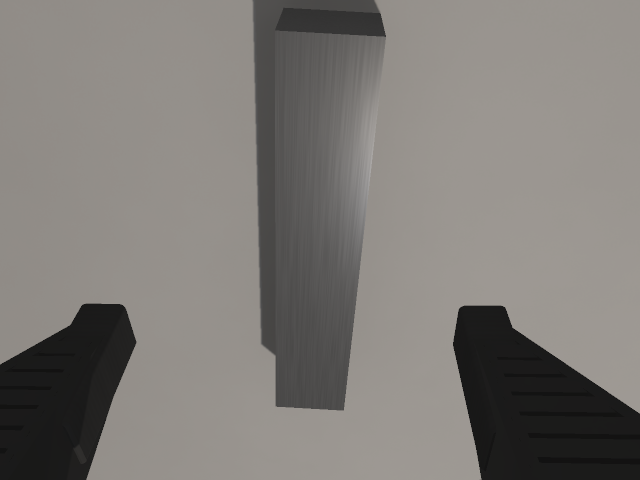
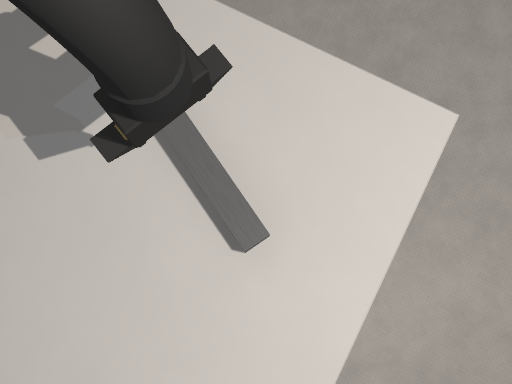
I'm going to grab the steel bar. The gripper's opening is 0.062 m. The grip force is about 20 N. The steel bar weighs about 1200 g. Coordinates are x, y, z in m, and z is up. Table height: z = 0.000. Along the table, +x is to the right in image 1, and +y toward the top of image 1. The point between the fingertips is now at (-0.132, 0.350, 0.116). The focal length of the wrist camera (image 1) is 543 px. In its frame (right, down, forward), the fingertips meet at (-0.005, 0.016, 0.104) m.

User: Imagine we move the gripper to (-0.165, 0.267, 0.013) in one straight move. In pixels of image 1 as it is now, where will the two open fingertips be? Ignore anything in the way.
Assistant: (169, 294) and (310, 294)

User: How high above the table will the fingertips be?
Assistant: 0.013 m

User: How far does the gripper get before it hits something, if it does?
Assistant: About 0.117 m

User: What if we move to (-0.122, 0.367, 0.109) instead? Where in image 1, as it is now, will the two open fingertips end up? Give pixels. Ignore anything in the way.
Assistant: (177, 234) and (517, 234)
